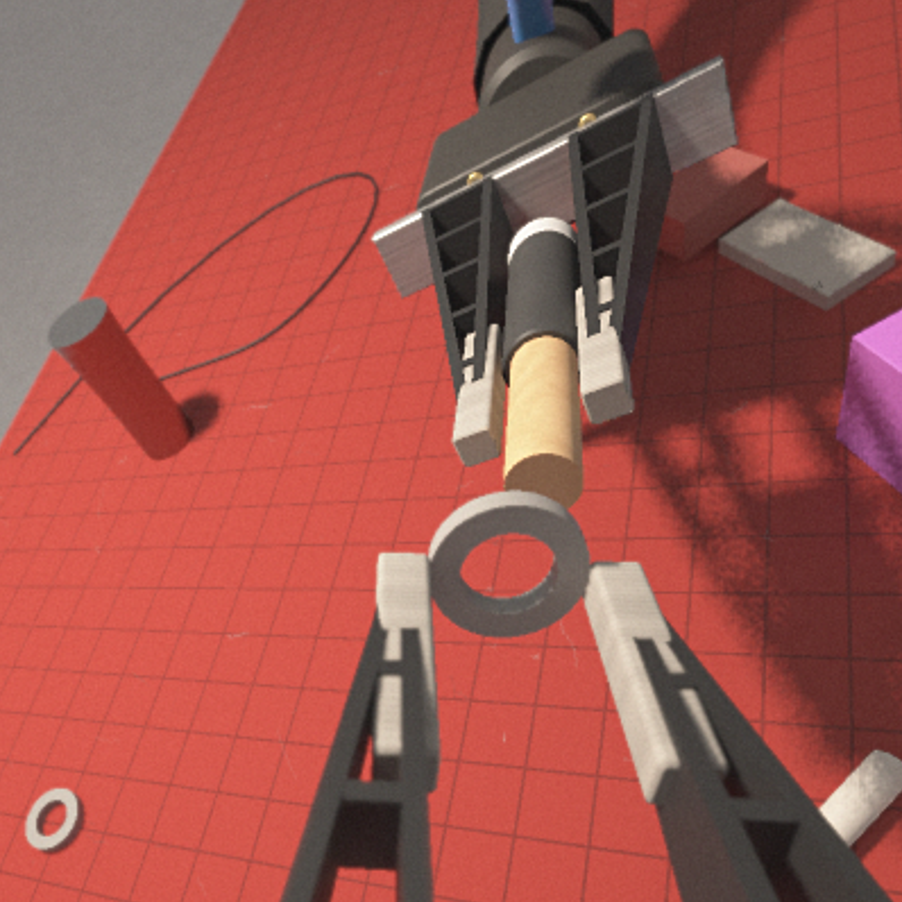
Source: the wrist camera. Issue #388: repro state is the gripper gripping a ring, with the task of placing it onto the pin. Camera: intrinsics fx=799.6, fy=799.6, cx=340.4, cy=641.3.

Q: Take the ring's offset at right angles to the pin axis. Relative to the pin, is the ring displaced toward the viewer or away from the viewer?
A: Toward the viewer
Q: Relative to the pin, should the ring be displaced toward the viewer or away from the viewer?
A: Away from the viewer
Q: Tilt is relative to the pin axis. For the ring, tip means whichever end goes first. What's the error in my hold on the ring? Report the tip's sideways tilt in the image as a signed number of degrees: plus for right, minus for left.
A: -8°
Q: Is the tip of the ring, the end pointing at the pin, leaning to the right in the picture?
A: No
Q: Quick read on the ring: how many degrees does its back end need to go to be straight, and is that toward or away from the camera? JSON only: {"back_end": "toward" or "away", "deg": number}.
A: {"back_end": "away", "deg": 8}
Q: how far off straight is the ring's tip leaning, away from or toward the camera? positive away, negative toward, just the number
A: +8°
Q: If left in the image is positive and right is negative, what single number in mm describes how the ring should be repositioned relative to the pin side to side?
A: -6.1 mm
